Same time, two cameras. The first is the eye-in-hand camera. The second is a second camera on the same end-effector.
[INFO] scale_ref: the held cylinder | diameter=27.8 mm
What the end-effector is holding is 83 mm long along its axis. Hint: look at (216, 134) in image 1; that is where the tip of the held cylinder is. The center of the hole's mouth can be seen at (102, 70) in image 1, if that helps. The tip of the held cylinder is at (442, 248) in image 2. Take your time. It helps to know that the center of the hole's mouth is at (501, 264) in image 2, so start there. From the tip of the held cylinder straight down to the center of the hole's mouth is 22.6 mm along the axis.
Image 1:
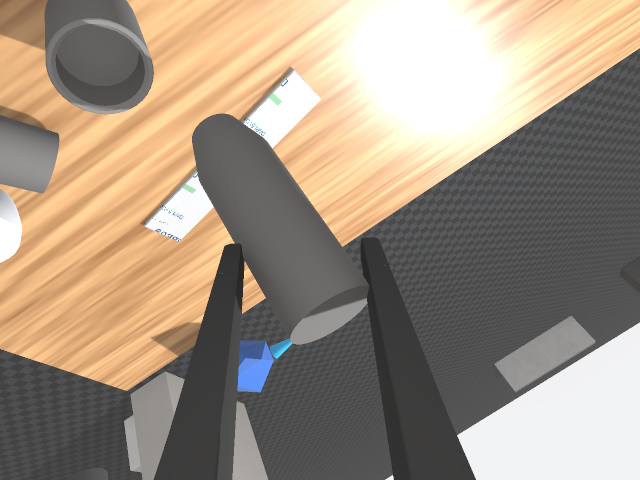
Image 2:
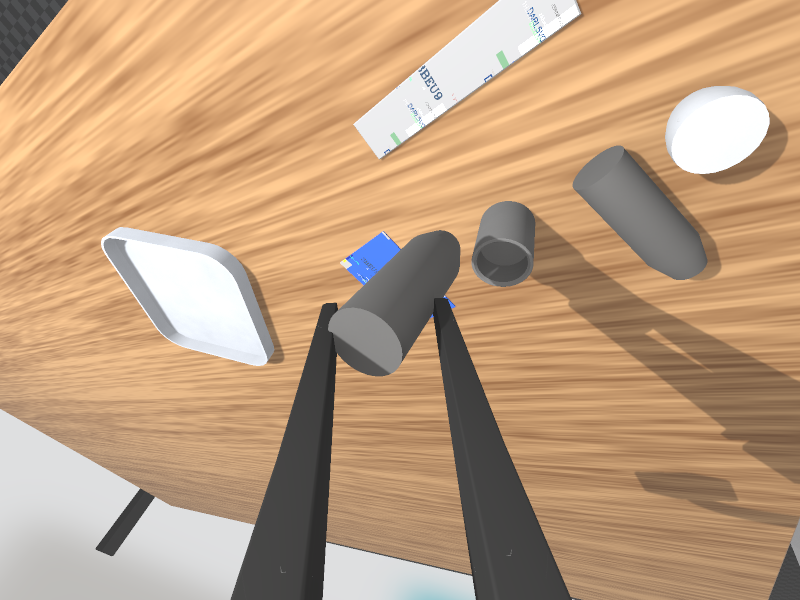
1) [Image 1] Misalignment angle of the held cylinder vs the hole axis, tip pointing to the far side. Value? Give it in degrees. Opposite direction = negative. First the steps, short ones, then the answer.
Tip at (216, 134)
50 mm back along its center line: (279, 233)
If it were straight, that would be at (257, 221)
The difference has a component of 21.9 px to the far side
At about 2.27 px/mm, that's 21.9 / 2.27 = 9.6 mm
Its rear end leans asin(9.6 / 50) = 11° that way, so its tip points to the near side
Final answer: -11
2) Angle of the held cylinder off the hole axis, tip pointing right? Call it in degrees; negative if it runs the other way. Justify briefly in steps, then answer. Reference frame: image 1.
Tip at (216, 134)
50 mm back along its center line: (279, 233)
If it were straight, that would be at (257, 221)
The difference has a component of 20.1 px right
At about 3.21 px/mm, that's 20.1 / 3.21 = 6.3 mm
Its rear end leans asin(6.3 / 50) = 7° that way, so its tip points left
Final answer: -7
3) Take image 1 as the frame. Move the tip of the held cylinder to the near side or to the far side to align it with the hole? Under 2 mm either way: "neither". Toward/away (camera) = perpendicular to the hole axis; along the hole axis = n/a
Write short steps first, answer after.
Image 1: tip at (216, 134), hole at (102, 70)
Image 2: tip at (442, 248), hole at (501, 264)
Let g be the gap along the axis, d the offset away from image 1's camera, and s the offset to the right in image 1
s ≈ 30.0 mm
In image 1 it looks 24.1 mm out along the axis: 0.4 g + 0.9 d - 0.18 s = 24.1
In image 2 it looks -4.8 mm out along the axis: 0.6 g - 0.8 d - 0.01 s = -4.8
Solving: g = 22.7 mm, d = 22.7 mm
Final answer: Near side
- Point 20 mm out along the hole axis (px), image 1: (107, 96)
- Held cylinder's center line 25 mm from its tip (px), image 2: (424, 269)
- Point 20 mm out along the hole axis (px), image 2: (498, 287)
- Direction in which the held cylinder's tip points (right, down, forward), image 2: [0.40, -0.49, 0.77]
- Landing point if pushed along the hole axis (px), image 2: (450, 224)
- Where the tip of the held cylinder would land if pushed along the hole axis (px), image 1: (202, 105)
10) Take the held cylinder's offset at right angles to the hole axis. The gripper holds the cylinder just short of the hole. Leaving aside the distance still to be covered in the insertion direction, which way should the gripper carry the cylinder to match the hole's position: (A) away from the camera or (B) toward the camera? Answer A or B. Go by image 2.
A
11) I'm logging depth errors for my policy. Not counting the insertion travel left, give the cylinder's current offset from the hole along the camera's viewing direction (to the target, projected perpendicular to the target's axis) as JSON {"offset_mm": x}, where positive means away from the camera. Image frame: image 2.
{"offset_mm": -19.2}
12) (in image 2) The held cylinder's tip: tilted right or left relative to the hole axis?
Right
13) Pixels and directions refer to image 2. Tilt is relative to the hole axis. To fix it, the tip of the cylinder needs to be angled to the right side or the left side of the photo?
It needs to be angled to the left side.
